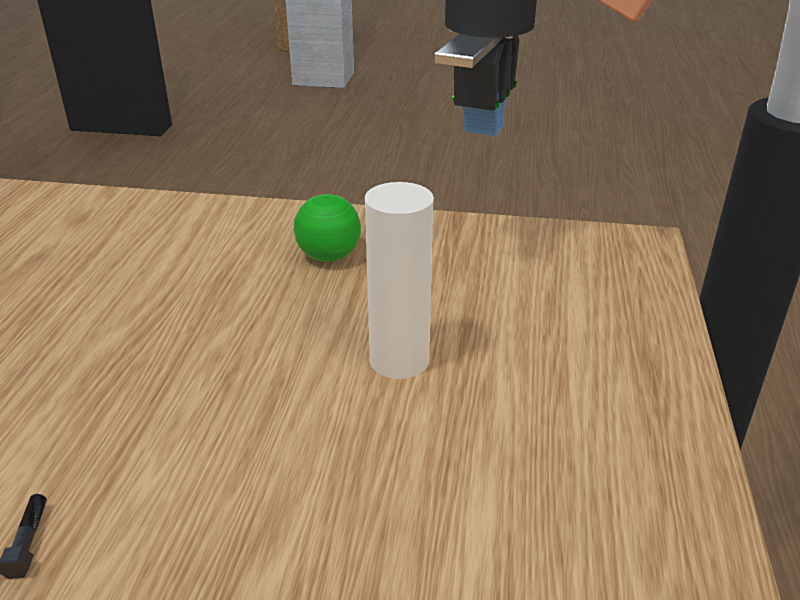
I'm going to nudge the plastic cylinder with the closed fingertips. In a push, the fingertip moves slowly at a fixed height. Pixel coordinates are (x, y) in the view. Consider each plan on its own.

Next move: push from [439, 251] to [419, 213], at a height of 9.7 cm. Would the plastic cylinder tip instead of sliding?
Yes

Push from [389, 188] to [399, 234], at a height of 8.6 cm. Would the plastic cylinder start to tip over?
Yes

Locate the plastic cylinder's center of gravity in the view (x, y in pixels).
[399, 284]
